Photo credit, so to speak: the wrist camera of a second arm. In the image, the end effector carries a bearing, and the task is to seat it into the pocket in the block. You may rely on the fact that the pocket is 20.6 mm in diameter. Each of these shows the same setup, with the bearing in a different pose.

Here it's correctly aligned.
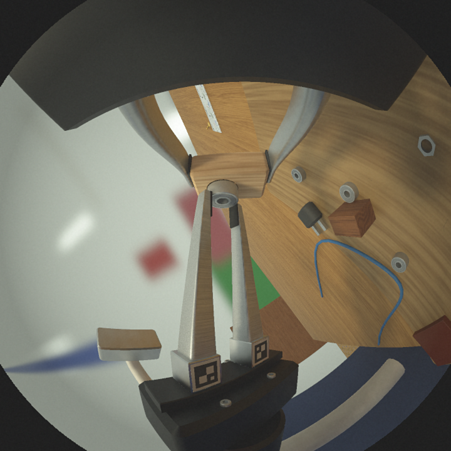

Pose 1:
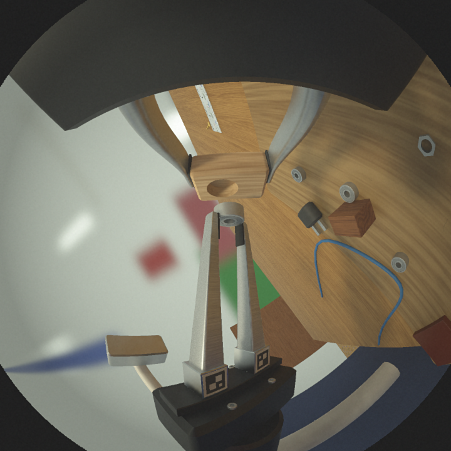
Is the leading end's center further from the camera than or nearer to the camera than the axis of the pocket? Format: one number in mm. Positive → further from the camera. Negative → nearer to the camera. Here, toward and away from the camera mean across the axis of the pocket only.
8
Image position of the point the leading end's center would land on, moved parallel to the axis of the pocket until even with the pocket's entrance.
[228, 195]

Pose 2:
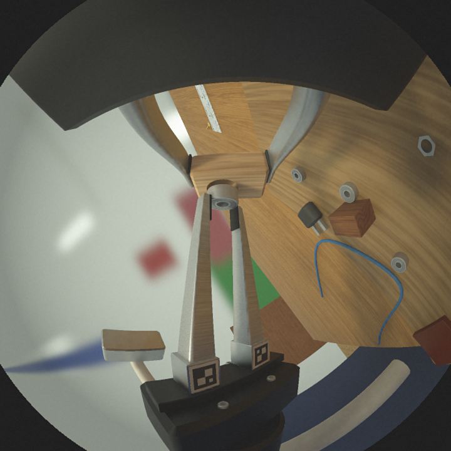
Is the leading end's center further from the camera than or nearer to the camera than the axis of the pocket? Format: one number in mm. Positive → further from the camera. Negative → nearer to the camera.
0
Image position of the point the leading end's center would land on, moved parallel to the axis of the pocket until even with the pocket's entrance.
[222, 188]

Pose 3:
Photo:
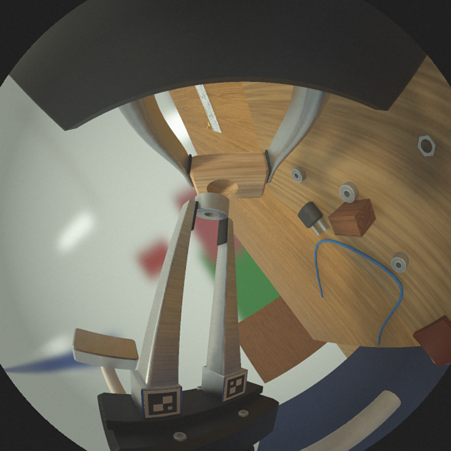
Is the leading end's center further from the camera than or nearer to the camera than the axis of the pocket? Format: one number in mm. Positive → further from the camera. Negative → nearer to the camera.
-8
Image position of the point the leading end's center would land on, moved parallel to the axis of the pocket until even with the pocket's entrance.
[212, 181]

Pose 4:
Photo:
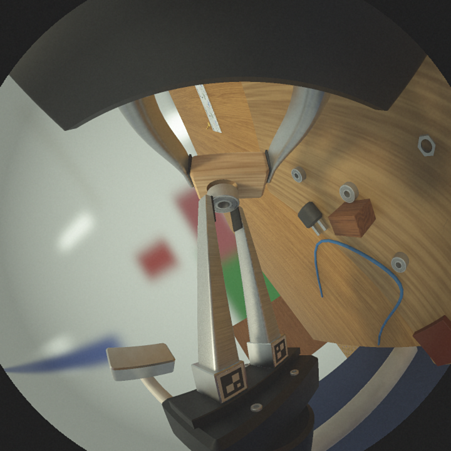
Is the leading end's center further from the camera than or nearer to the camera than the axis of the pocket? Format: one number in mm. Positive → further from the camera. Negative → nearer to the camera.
0
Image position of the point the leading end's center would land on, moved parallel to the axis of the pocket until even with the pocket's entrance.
[222, 188]

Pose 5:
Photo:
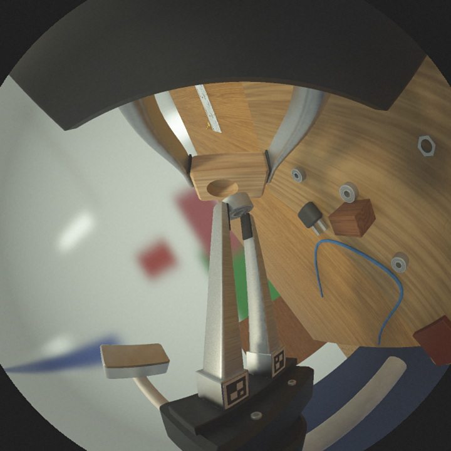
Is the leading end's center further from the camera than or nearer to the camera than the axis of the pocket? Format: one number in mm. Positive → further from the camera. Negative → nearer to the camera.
0
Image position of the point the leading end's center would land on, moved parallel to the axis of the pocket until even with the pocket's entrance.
[232, 188]

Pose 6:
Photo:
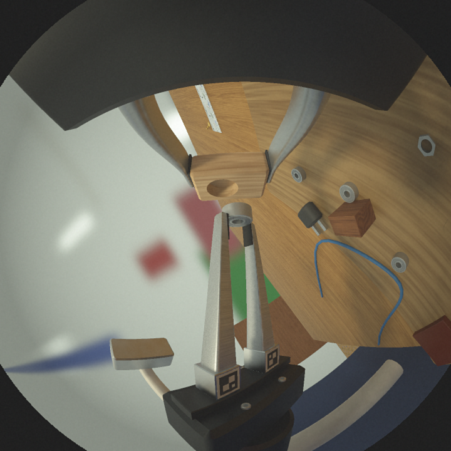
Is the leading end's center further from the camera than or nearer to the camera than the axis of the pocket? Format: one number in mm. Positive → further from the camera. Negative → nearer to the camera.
9
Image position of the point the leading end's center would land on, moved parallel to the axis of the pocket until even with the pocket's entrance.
[235, 195]

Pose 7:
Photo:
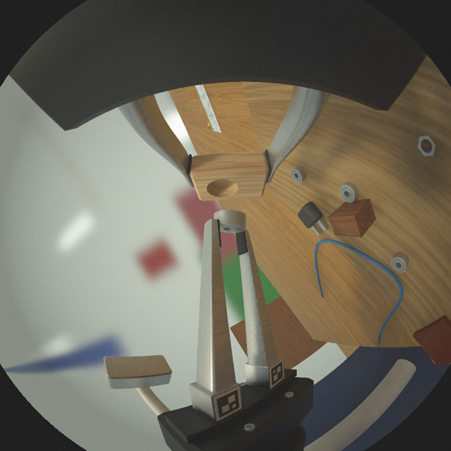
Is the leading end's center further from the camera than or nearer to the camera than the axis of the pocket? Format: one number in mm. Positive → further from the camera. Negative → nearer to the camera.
3
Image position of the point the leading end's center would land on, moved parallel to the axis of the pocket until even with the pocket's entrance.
[228, 191]
